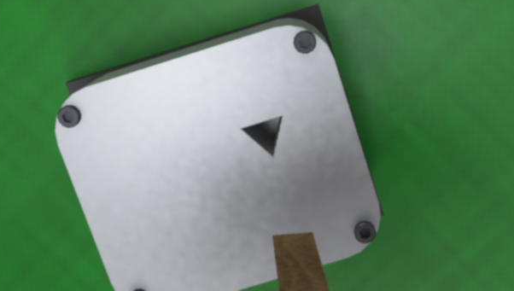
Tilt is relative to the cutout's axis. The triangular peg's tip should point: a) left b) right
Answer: b
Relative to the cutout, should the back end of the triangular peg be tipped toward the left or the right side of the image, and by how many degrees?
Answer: Toward the left side, 4 degrees
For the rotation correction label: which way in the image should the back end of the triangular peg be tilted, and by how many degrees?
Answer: Left, 4°
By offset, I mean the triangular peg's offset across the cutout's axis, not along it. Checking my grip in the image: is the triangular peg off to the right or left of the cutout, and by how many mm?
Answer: Right, 7.8 mm
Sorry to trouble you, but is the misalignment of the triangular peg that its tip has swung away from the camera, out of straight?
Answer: Yes
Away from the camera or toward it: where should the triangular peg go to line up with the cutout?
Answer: Toward it
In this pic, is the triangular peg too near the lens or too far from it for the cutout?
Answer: Too far
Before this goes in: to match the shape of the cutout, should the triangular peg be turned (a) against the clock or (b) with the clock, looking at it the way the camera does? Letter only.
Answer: a
